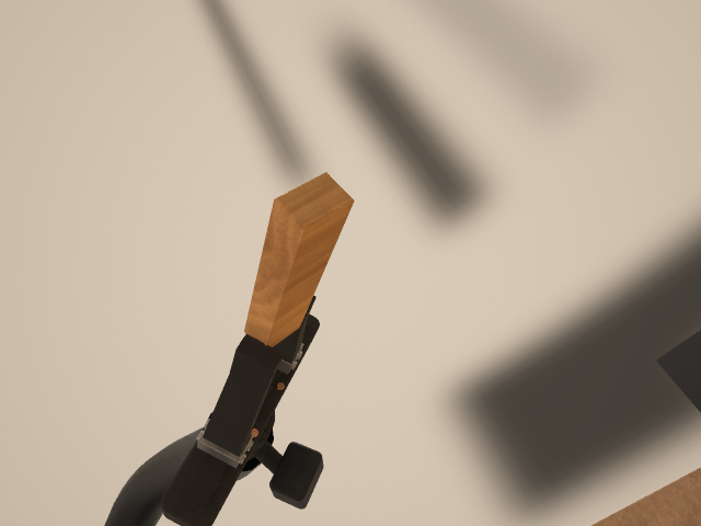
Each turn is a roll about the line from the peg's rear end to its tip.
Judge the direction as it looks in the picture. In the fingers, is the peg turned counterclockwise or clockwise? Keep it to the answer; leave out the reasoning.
Clockwise

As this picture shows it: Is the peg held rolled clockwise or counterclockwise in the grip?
Clockwise
